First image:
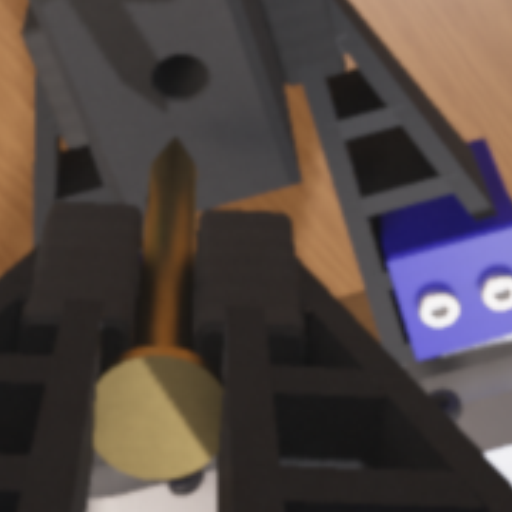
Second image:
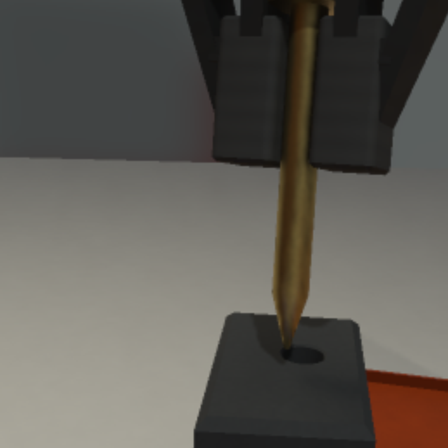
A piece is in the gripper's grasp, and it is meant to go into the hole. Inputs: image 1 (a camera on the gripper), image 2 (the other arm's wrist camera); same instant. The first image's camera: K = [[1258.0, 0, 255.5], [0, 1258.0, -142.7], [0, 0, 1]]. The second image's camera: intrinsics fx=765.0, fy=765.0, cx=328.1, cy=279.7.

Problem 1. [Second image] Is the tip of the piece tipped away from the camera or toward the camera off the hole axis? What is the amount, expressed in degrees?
13° toward
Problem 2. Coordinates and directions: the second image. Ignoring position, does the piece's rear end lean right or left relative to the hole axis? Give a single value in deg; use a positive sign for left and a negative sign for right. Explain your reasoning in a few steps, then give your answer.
Tip at x=286, y=348
30 mm back along its center line: x=303, y=99
If it were straight, that would be at x=302, y=99
The difference has a component of 0.7 px right
At about 8.79 px/mm, that's 0.7 / 8.79 = 0.1 mm
Its rear end leans asin(0.1 / 30) = 0° that way
Answer: 0
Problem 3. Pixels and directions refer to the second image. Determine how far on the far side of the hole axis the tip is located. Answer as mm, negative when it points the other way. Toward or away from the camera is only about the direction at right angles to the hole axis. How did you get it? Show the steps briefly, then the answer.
The second image: tip at x=286, y=348, hole at x=303, y=353
The first image: tip at x=175, y=139, hole at x=180, y=78
Let g be the gap along the axis, d the offset away from the second image's camera, and s the offset to the right in the second image
s ≈ -2.2 mm
In the second image it looks 0.5 mm out along the axis: 0.91 g + 0.42 d + 0.01 s = 0.5
In the first image it looks 6.0 mm out along the axis: 0.59 g - 0.78 d - 0.19 s = 6.0
Solving: g = 2.9 mm, d = -5.0 mm
Answer: -5.0
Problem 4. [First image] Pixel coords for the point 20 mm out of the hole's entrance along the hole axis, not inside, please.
x=189, y=217
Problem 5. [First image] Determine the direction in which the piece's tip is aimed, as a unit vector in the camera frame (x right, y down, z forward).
[-0.03, -0.24, 0.97]
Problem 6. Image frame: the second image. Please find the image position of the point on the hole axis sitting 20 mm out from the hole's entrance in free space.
x=314, y=204
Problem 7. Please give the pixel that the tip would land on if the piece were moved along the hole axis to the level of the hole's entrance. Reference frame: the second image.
x=285, y=369
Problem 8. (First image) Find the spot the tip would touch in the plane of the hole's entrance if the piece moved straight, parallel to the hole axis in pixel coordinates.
x=174, y=121
